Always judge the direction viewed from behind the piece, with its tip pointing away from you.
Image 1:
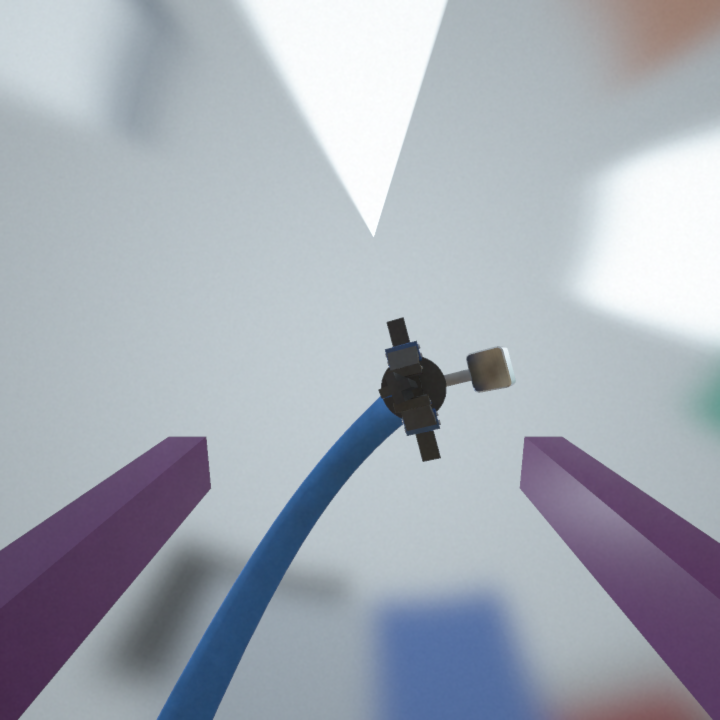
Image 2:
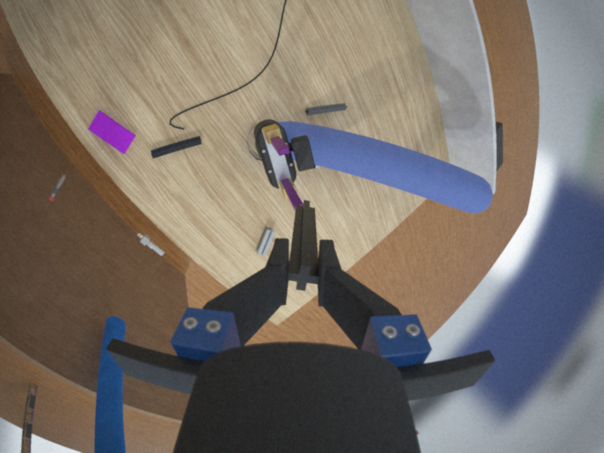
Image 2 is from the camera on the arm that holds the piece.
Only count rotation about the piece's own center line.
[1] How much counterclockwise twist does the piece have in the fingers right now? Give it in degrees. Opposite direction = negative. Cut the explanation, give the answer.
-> -7.8
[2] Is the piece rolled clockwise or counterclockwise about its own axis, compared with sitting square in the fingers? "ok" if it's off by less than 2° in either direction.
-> Clockwise
